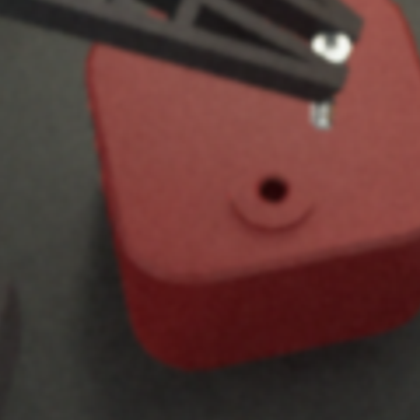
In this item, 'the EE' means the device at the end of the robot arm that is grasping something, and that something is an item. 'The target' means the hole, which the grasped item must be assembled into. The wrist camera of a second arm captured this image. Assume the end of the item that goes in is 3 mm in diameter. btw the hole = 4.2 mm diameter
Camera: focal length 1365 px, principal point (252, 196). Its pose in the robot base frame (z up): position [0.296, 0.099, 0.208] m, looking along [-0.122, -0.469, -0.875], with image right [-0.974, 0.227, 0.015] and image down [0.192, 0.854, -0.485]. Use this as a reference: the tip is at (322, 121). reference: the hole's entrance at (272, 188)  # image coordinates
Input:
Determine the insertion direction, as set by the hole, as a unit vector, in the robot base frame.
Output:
[0.00, 0.00, -1.00]
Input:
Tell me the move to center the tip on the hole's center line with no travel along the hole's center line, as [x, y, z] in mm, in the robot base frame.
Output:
[6.9, 1.3, 0.0]
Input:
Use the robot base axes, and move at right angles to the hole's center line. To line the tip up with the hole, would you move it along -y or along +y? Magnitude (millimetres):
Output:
+y, 1.3 mm
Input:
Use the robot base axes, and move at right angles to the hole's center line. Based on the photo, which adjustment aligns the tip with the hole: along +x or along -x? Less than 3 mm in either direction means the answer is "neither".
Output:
+x
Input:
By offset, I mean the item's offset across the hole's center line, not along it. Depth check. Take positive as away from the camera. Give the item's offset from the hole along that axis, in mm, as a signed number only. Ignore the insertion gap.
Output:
+3.3
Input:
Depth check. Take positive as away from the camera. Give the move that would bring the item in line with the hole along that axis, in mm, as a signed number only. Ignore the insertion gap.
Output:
-3.3
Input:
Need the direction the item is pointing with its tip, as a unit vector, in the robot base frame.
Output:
[0.03, 0.04, -1.00]
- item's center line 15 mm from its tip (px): (330, 54)
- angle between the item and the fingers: 64.8°
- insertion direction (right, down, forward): [-0.01, 0.48, 0.87]
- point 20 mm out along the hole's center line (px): (277, 114)
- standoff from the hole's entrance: 13.9 mm
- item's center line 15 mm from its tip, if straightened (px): (329, 59)
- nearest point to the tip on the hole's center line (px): (275, 138)
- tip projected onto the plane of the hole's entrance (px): (316, 172)
